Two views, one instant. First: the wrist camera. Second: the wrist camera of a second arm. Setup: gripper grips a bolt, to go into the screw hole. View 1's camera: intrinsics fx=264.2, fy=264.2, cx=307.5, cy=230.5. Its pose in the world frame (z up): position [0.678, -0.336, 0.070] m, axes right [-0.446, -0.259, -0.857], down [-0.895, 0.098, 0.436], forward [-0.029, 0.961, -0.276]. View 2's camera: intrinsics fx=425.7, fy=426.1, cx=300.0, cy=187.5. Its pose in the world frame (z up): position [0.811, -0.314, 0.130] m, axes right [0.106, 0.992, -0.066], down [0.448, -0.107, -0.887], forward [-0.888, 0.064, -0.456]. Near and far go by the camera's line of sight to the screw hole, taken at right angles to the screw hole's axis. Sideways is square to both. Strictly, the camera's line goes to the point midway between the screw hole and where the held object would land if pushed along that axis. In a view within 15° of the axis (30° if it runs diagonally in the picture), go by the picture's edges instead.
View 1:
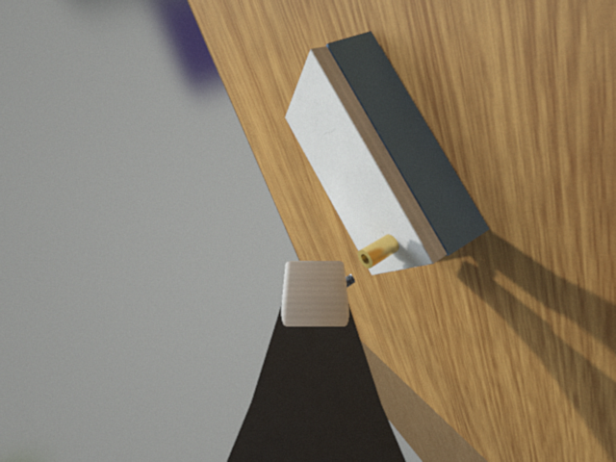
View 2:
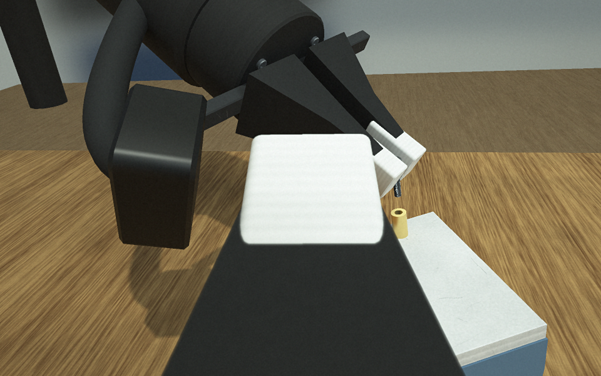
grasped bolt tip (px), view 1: (352,278)
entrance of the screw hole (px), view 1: (364,259)
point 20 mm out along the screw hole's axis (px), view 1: (311,291)
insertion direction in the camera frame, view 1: [0.82, -0.41, 0.40]
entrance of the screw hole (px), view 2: (398,212)
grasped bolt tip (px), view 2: (397,195)
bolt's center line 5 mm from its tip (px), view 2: (396,185)
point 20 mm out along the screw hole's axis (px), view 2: (394,170)
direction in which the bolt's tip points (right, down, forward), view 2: [0.19, 0.86, 0.47]
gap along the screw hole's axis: 6 mm
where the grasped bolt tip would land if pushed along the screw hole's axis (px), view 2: (399,207)
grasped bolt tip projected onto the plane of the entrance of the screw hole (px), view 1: (367,269)

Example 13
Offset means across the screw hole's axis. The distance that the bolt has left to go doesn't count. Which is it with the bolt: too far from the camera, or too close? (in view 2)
Too far from the camera, 4 mm.

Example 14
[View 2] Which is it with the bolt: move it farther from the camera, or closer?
Move it closer to the camera, 4 mm.

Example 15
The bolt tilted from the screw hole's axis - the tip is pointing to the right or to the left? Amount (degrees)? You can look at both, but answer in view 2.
0°
